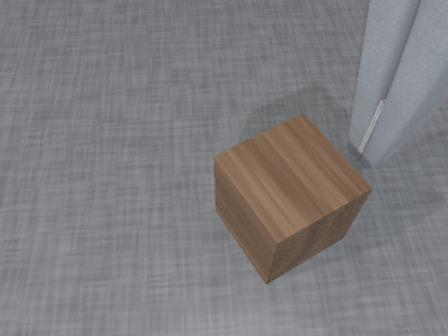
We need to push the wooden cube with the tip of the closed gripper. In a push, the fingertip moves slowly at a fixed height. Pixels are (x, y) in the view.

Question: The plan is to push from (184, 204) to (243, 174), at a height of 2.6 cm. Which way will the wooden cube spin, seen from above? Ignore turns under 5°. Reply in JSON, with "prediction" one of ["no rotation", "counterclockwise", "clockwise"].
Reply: {"prediction": "clockwise"}

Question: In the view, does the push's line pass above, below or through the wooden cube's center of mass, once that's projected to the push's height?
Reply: Above it

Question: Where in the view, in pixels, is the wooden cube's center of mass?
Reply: (284, 200)

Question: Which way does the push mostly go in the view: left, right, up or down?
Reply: right
